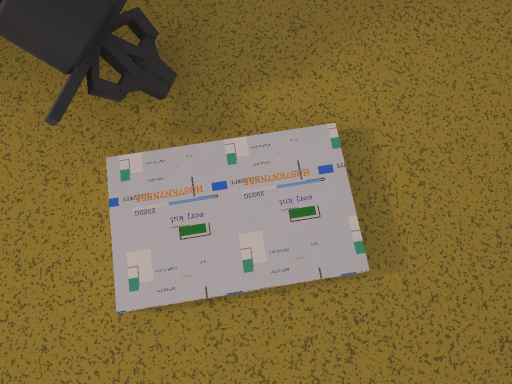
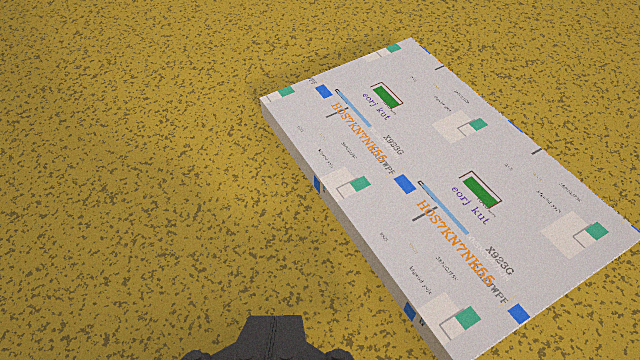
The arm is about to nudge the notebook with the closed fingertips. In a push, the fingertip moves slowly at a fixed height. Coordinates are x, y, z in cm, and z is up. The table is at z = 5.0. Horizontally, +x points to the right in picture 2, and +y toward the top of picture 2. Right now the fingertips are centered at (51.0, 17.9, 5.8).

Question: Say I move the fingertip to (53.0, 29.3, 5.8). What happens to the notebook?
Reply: It slides, and turns clockwise by about 25° (seen from above).

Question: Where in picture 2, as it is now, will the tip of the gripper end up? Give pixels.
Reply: (328, 98)

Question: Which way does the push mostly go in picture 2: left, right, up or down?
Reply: up
